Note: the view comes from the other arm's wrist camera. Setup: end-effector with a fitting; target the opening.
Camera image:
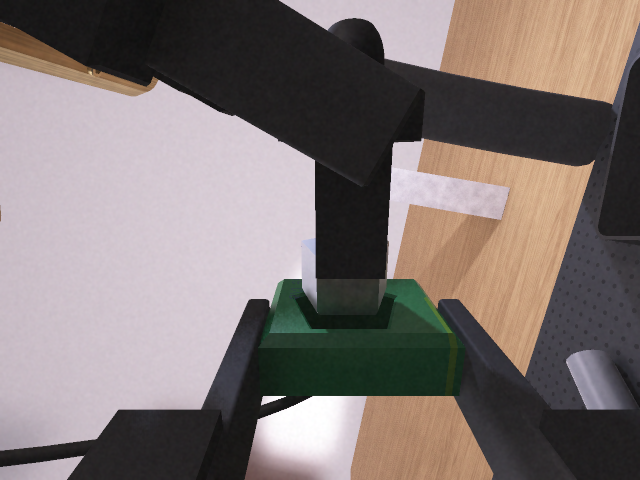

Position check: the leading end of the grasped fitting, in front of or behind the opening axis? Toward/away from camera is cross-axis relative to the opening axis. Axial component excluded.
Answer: behind
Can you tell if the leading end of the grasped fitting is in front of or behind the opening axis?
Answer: behind
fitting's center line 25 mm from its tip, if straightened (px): [346, 213]
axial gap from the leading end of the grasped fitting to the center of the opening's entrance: 0.6 mm
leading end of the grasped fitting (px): [344, 297]
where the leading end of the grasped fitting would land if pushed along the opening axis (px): [344, 299]
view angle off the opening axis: 64°
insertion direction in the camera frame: [0.00, 0.96, 0.27]
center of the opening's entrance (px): [345, 303]
